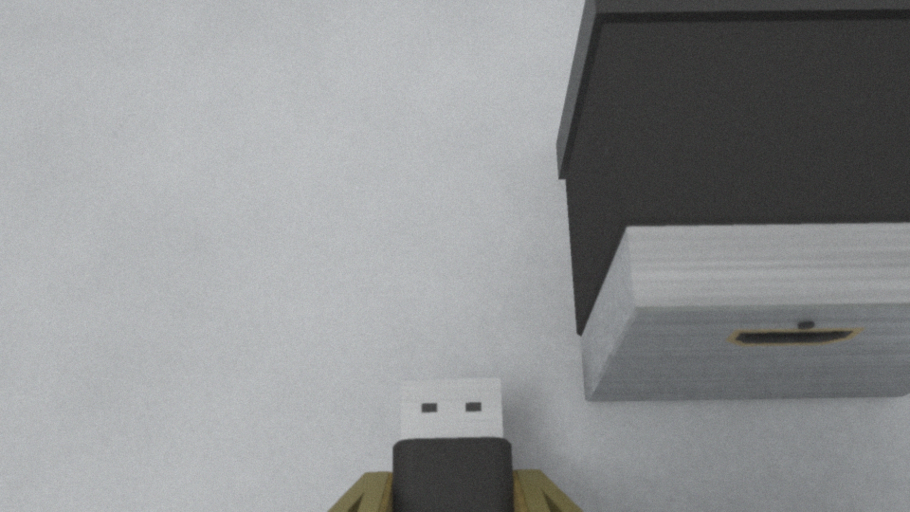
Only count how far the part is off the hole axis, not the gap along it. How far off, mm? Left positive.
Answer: 45.8 mm
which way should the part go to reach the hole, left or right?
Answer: right
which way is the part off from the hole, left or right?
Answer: left
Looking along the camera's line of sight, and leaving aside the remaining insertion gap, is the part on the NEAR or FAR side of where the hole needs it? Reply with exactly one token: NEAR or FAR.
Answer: FAR
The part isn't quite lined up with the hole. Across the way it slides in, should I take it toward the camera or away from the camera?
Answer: toward
